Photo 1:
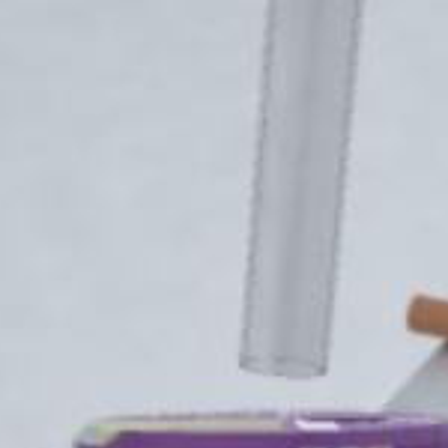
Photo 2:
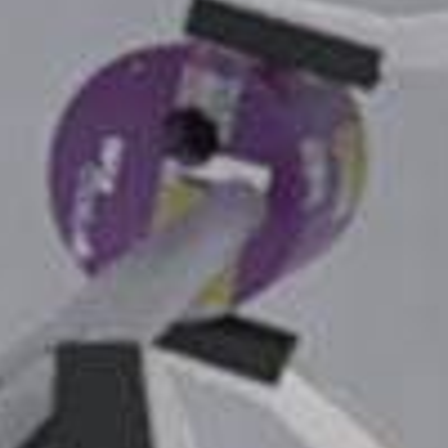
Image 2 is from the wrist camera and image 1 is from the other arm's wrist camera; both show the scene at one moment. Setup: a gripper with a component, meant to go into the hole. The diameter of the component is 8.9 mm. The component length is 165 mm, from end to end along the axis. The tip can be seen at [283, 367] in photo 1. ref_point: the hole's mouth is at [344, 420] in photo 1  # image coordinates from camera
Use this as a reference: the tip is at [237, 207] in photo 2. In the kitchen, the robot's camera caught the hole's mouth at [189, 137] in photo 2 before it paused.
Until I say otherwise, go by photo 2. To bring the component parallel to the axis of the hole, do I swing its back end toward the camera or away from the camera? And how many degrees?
away, 12 degrees
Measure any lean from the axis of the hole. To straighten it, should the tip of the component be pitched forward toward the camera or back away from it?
The tip should be pitched forward toward the camera.
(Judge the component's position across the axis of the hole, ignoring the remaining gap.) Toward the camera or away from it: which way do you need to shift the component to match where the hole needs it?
Away
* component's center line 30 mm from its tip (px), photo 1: [310, 55]
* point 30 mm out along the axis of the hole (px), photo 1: [342, 140]
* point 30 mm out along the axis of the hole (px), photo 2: [116, 163]
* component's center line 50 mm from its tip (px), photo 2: [188, 251]
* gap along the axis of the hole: 6.0 mm
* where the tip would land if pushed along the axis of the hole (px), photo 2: [249, 201]
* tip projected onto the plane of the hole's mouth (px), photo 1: [284, 427]
